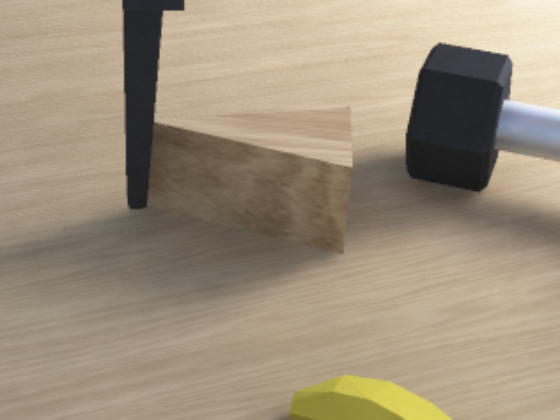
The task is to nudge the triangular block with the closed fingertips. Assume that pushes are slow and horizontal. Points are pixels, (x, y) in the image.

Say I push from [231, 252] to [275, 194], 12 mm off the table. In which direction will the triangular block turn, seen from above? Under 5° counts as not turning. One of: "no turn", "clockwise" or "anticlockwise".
no turn
